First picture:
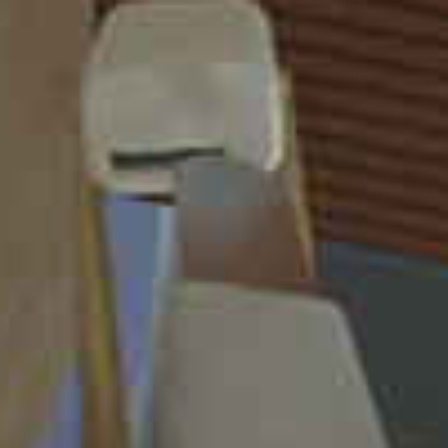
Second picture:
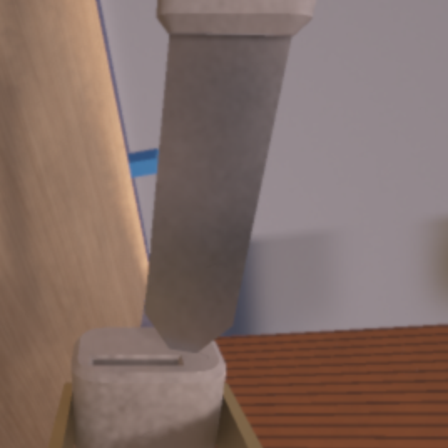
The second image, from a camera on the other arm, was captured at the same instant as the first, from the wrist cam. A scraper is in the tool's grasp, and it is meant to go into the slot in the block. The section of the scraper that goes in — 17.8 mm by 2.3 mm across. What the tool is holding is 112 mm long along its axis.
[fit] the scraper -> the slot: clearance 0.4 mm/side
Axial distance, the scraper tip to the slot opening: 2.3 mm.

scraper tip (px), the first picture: (226, 158)
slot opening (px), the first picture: (166, 159)
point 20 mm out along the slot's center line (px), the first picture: (160, 203)
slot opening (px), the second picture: (135, 360)
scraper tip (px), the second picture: (183, 349)
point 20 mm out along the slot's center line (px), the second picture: (138, 271)
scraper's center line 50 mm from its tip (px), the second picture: (222, 78)
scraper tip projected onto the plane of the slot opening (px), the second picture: (182, 359)
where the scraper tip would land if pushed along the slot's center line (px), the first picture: (225, 154)

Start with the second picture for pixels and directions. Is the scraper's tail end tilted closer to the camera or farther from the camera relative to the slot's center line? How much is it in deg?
closer, 1°

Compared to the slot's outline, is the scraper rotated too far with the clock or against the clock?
with

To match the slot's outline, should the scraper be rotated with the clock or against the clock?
against

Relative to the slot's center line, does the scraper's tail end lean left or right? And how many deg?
right, 3°

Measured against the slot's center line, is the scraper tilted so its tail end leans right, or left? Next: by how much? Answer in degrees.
right, 3°
